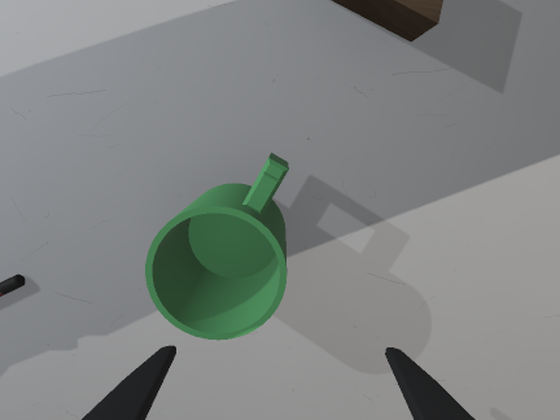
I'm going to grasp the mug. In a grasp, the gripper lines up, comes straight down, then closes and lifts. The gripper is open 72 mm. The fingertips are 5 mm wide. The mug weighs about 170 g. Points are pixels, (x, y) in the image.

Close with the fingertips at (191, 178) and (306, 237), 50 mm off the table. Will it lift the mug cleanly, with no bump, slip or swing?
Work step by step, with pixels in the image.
Way in: clear.
The fingers overlap it by 26 mm from their tips.
Width at the pads: 11 mm
Once gripped, the pads press on it head-on.
Weight: about 170 g
Center of mass: (233, 239), 26 mm horizontally from the middle of where it's gripped
The pads can hold that.
Answer: Yes.
